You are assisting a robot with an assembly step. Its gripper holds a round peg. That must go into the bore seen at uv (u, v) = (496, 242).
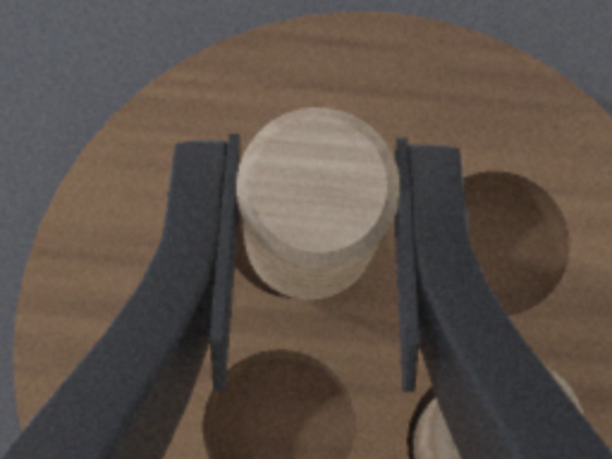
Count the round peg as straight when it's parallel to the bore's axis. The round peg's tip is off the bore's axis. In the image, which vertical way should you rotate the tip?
Down

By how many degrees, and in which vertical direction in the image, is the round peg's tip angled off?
4° up

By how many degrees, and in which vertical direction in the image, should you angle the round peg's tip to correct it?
4° down

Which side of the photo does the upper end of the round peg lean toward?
The right.

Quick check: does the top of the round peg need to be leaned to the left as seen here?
Yes.

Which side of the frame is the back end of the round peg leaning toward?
Right

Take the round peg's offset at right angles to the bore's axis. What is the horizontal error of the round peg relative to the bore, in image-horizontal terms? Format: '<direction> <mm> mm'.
left 27 mm
